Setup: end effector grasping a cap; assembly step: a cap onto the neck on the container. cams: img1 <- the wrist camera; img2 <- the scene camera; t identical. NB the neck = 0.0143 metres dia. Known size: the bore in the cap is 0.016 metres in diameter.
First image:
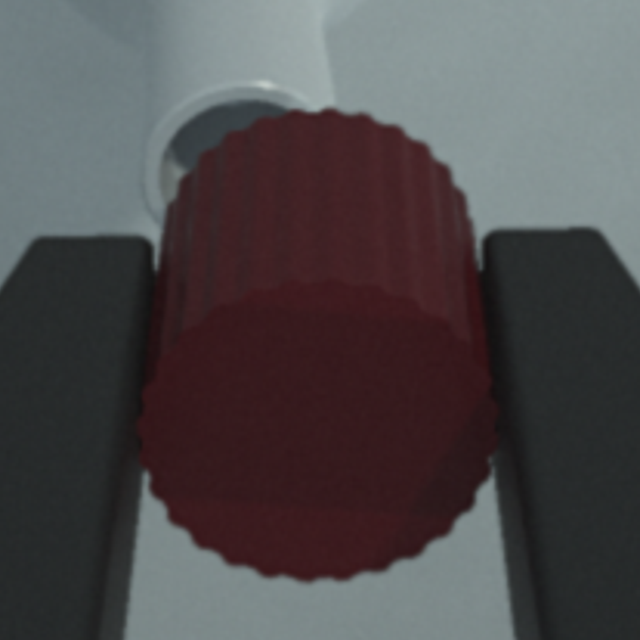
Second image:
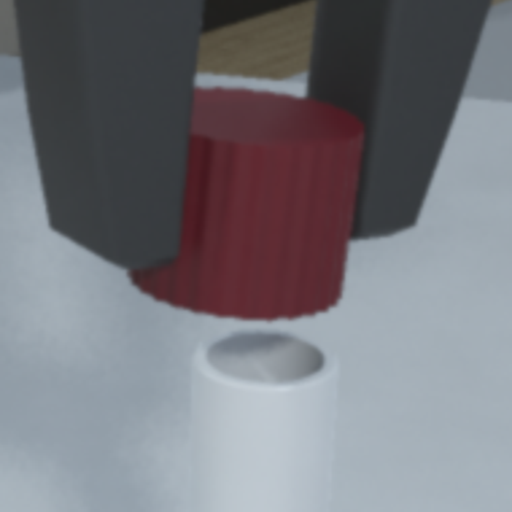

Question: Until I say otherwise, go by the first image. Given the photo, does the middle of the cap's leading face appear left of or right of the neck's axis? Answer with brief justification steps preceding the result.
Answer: Leading end at (318, 246), neck at (243, 174)
Gap along the axis ≈ 8.9 mm
Pushed straight on, it lands at (306, 164)
Its miss has a component of 64.2 px right
Scale that way ≈ 14.34 px/mm
Offset = 64.2 / 14.34 = 4.5 mm
Answer: right

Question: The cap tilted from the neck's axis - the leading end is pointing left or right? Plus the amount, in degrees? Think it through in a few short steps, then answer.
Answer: Leading end at (318, 246)
10 mm back along its center line: (318, 355)
If it were straight, that would be at (333, 353)
The difference has a component of 14.7 px left
At about 16.77 px/mm, that's 14.7 / 16.77 = 0.9 mm
Its rear end leans asin(0.9 / 10) = 5° that way, so its leading end points right
Answer: right, 5°
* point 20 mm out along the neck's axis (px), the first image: (259, 378)
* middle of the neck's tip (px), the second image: (265, 357)
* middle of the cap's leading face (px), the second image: (234, 283)
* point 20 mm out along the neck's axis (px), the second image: (275, 162)
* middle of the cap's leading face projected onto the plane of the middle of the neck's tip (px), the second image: (231, 368)
